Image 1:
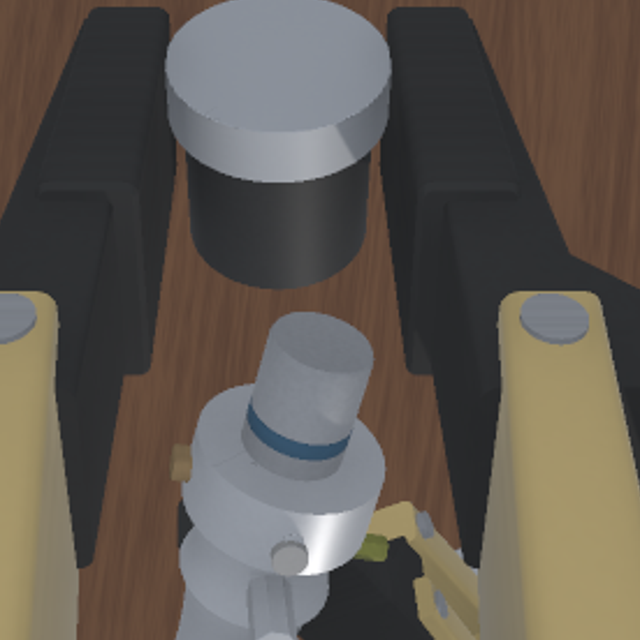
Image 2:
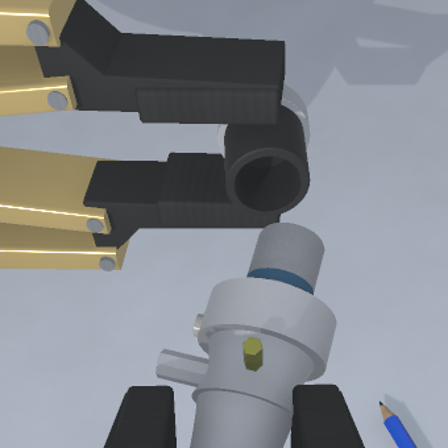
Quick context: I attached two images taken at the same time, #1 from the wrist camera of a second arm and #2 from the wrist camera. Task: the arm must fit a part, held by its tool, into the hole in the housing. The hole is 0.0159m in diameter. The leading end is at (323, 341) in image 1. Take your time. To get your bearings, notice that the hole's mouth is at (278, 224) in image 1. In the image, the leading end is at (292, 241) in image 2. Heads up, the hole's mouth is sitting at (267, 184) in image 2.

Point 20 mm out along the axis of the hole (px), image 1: (278, 338)
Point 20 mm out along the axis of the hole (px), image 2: (272, 245)
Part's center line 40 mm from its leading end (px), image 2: (242, 421)
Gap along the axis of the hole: 0.025 m
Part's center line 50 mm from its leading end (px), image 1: (234, 634)
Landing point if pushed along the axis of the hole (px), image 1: (328, 201)
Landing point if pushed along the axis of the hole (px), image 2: (284, 163)
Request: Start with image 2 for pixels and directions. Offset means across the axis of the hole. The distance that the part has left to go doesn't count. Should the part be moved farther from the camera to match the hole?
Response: Yes
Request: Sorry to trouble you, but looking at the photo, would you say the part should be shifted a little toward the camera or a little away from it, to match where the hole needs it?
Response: away
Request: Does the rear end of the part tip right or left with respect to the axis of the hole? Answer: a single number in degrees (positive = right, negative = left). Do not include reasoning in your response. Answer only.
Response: -18
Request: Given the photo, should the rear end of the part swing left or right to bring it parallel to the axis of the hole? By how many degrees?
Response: Right, 18°
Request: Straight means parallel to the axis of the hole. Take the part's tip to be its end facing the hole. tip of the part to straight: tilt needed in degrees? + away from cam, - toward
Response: +13°
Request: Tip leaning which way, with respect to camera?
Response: Toward the camera.
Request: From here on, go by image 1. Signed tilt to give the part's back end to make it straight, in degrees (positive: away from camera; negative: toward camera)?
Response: +18°
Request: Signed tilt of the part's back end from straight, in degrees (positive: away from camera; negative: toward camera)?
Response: -18°
